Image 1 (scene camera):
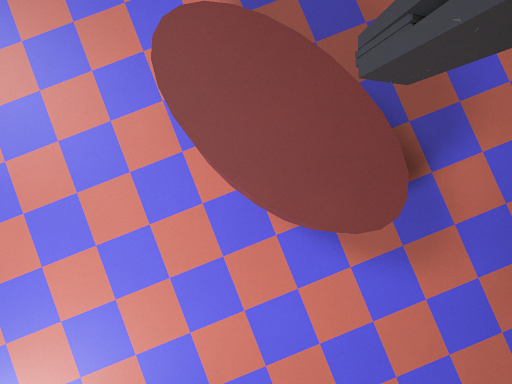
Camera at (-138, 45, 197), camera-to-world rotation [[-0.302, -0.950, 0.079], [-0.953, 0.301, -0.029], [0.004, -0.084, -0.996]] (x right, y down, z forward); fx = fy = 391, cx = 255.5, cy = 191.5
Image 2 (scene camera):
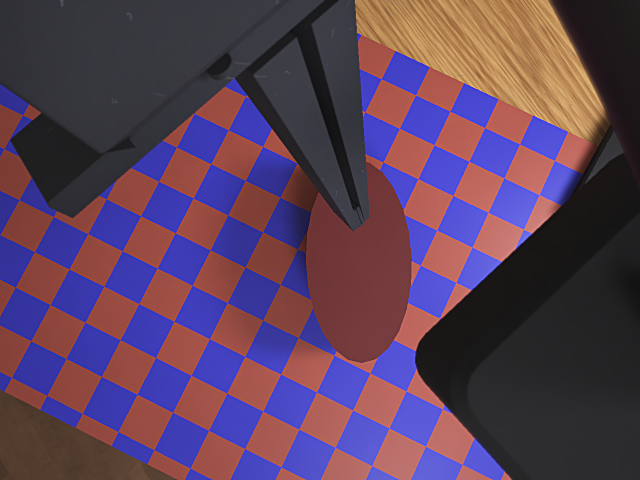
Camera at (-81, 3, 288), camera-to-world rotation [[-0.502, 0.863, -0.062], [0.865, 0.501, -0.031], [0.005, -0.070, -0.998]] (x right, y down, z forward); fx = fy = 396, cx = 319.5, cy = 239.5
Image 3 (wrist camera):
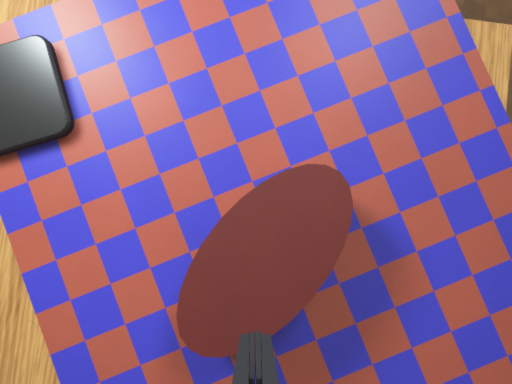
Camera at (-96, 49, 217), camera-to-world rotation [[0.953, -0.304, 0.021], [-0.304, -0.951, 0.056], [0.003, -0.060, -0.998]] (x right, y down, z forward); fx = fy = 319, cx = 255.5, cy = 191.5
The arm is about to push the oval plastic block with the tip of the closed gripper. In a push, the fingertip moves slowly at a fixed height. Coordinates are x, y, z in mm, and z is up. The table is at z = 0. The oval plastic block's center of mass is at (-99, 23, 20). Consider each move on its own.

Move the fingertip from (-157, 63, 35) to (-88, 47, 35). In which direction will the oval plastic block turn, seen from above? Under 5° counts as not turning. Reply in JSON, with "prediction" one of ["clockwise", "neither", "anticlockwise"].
{"prediction": "clockwise"}

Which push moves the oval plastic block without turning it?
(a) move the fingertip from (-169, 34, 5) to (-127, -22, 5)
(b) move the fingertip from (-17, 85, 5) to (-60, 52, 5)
(b)

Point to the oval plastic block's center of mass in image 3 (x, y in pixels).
(264, 253)

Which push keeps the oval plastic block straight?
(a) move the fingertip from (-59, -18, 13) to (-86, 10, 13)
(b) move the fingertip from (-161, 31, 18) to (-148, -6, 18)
(a)

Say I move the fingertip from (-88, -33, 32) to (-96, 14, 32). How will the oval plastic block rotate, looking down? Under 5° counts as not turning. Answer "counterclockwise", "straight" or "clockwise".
straight
